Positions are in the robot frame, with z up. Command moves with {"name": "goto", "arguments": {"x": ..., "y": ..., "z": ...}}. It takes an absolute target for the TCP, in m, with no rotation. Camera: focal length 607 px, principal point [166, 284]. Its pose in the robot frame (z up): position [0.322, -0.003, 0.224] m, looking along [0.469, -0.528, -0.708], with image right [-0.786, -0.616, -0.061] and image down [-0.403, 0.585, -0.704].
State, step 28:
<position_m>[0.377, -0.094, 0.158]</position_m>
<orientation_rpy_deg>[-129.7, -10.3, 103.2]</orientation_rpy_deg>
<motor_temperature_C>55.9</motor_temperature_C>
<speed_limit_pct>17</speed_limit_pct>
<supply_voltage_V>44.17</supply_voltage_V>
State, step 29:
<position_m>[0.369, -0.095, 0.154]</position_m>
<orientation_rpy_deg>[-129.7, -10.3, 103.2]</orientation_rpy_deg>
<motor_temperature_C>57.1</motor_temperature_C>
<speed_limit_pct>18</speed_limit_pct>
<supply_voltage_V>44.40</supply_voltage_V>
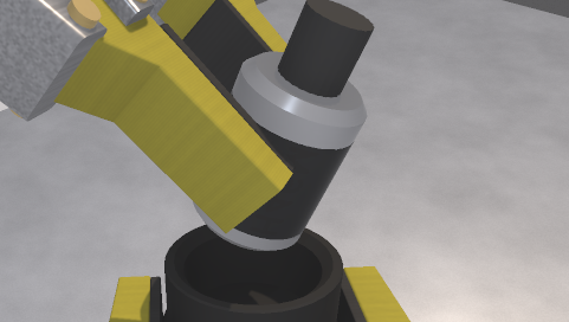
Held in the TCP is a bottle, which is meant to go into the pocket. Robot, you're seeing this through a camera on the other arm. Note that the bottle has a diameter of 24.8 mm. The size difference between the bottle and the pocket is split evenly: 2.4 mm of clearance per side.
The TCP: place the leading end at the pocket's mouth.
{"name": "goto", "arguments": {"x": 0.363, "y": -0.090, "z": 0.149}}

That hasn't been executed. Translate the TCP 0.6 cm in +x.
{"name": "goto", "arguments": {"x": 0.375, "y": -0.095, "z": 0.154}}

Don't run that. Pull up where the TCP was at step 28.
[0.377, -0.094, 0.158]
